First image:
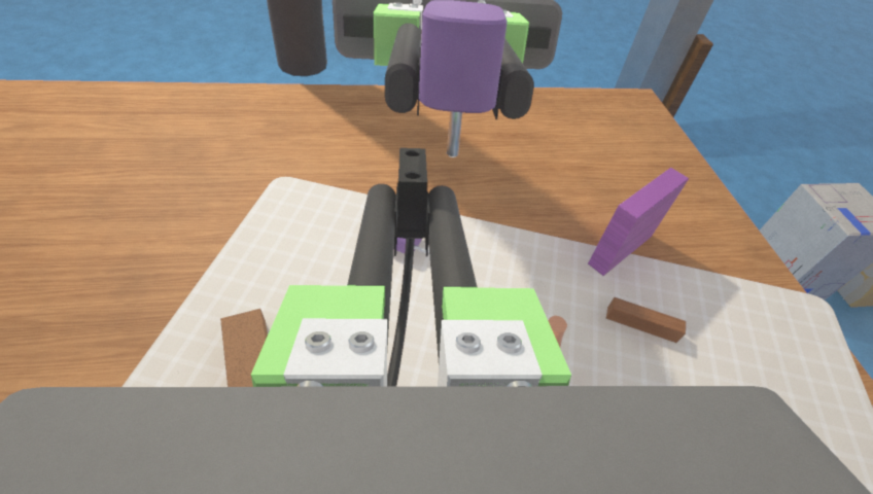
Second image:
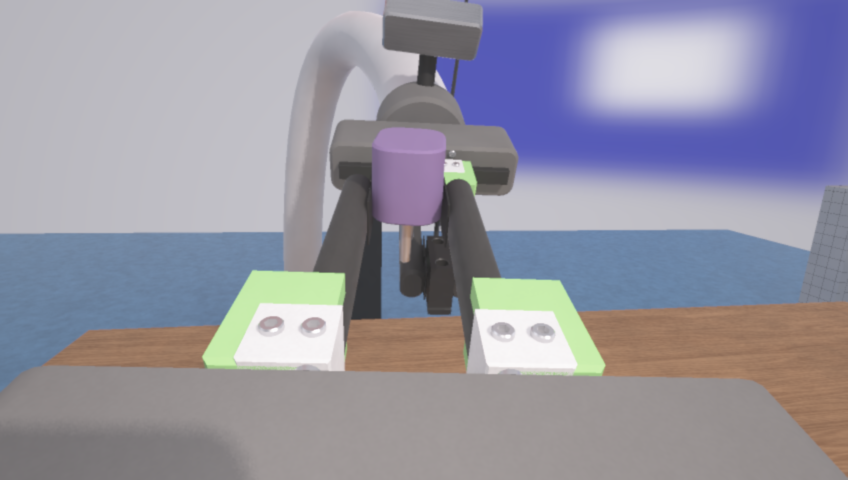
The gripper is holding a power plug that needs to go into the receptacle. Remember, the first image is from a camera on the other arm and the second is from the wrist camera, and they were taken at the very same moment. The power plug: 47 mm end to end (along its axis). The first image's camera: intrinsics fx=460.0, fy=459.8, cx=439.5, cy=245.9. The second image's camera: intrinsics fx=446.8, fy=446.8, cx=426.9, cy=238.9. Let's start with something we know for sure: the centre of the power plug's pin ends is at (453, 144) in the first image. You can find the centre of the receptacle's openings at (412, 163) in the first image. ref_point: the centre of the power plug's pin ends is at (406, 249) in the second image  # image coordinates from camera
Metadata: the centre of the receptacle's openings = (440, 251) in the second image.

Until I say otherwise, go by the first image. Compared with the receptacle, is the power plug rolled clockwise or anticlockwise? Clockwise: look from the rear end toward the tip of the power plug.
Clockwise
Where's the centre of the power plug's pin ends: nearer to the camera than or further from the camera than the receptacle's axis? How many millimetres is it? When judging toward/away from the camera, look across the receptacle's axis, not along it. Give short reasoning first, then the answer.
The first image: tip at (453, 144), receptacle at (412, 163)
The second image: tip at (406, 249), receptacle at (440, 251)
Let g be the gap along the axis, d the offset away from the first image's camera, and s the offset to the right in the first image
s ≈ 14.7 mm
In the first image it looks 7.8 mm out along the axis: 0.91 g + 0.42 d - 0.02 s = 7.8
In the second image it looks -0.5 mm out along the axis: 0.87 g - 0.49 d - 0.03 s = -0.5
Solving: g = 4.9 mm, d = 8.7 mm
Answer: Further, 8.7 mm
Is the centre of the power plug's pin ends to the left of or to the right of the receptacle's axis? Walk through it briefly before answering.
Tip at (453, 144), receptacle at (412, 163)
Gap along the axis ≈ 4.9 mm
Pushed straight in, it lands at (452, 156)
Its miss has a component of 38.7 px to the right
Scale that way ≈ 2.63 px/mm
Offset = 38.7 / 2.63 = 14.7 mm
Answer: Right
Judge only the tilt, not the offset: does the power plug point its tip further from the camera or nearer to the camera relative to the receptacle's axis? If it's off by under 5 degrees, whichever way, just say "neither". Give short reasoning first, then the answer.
If it were straight, the power plug would be seen about 68° from end-on
It's seen about 67° from end-on
Its rear end leans 68 - 67 = 1° nearer to the camera, so its tip points further from the camera
Answer: neither
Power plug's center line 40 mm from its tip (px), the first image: (463, 31)
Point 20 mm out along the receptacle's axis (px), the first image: (414, 110)
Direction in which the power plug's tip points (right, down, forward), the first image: [-0.07, 0.81, 0.59]
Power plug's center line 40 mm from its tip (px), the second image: (409, 155)
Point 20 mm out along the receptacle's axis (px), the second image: (443, 209)
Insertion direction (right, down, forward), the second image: [-0.06, 0.88, 0.47]
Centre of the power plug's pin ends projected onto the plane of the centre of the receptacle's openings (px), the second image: (406, 259)
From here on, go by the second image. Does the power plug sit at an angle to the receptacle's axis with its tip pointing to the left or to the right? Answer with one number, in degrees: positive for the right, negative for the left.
1
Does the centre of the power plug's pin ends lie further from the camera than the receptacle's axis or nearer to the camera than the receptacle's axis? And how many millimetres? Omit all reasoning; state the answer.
Nearer, 9.2 mm
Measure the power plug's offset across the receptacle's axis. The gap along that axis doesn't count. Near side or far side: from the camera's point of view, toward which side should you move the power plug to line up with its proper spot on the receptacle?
Far side
